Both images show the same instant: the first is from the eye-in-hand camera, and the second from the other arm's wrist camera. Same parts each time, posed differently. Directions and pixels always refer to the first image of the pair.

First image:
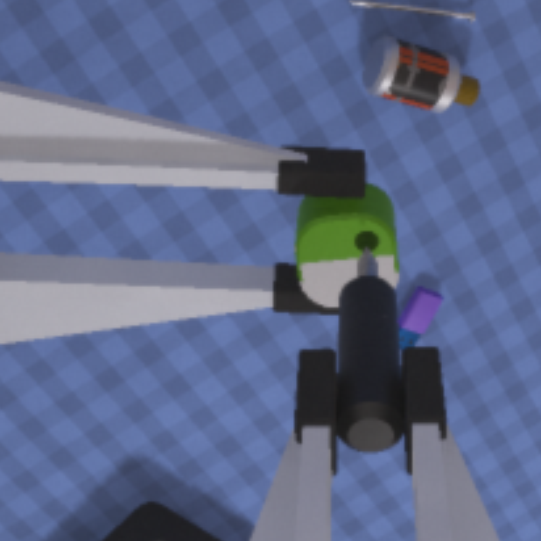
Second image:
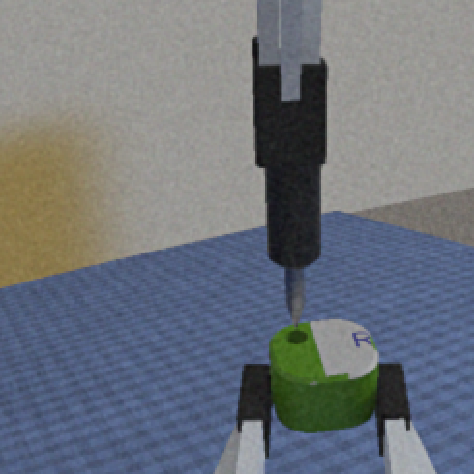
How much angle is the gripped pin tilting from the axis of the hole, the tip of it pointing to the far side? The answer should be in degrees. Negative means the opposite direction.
0
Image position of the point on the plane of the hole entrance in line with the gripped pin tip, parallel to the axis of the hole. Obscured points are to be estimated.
[366, 241]
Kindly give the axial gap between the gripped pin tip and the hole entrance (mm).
3.0

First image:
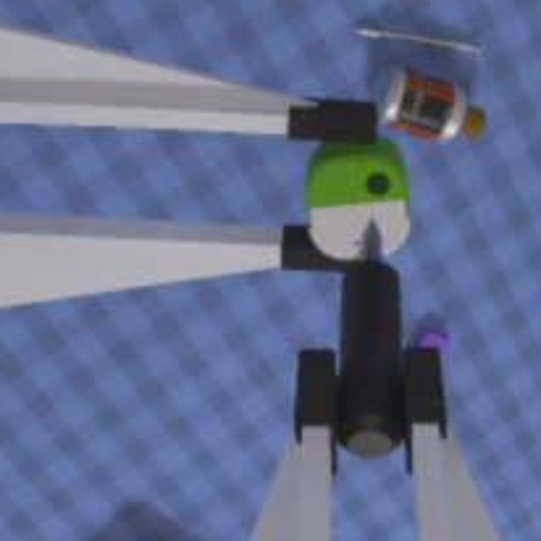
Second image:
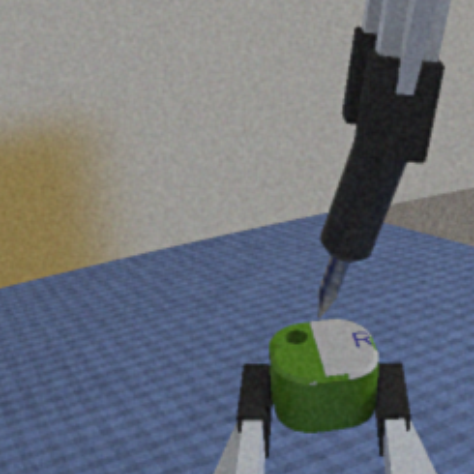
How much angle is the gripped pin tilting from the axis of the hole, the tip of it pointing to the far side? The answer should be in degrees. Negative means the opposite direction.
-17
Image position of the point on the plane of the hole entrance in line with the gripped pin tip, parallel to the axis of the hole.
[371, 206]
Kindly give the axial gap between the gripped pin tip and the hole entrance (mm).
6.3

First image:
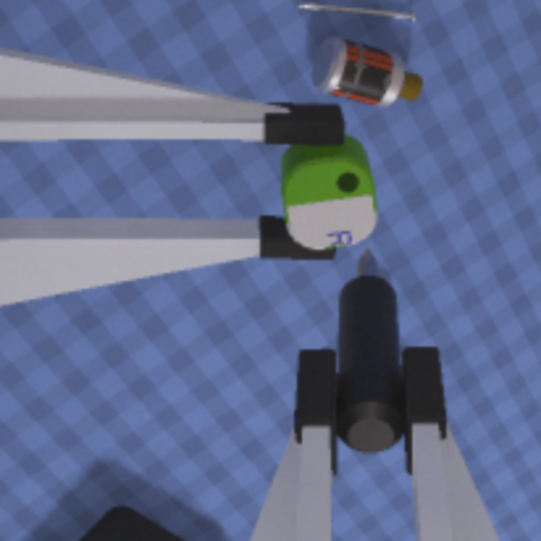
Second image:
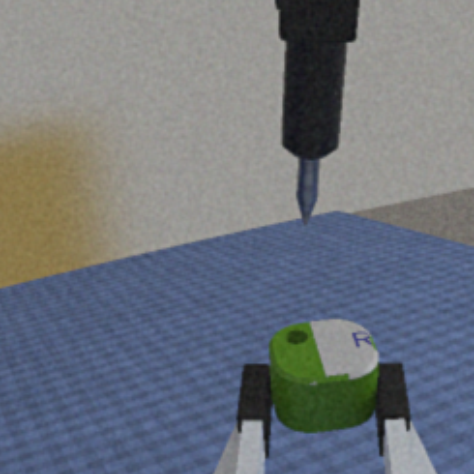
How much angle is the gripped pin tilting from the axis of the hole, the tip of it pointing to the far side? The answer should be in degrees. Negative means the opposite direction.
-2
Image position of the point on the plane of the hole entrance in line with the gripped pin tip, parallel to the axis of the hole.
[355, 192]
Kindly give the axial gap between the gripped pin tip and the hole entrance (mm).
28.7

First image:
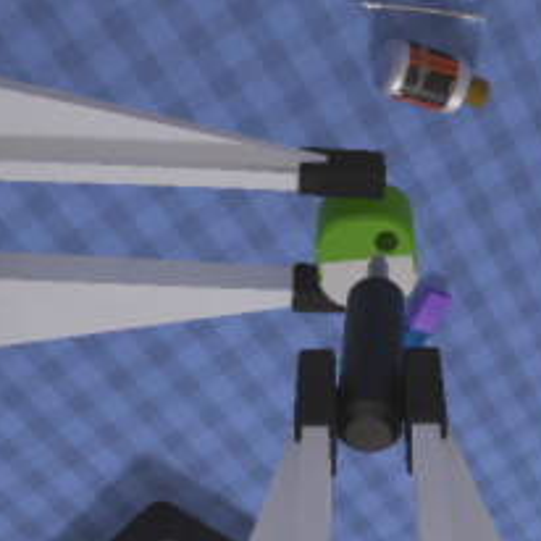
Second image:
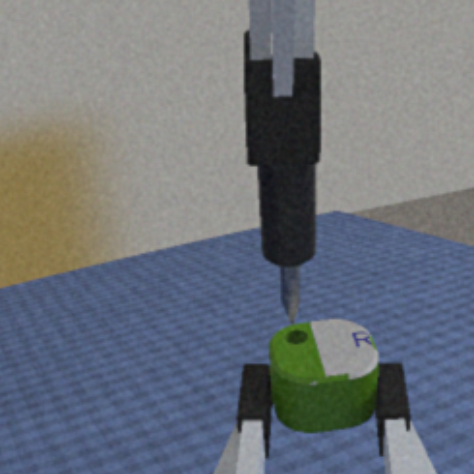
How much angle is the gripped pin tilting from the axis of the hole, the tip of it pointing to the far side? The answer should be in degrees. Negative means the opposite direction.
1
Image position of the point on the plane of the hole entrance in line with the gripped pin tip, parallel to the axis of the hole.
[378, 237]
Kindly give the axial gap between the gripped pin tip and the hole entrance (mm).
5.3
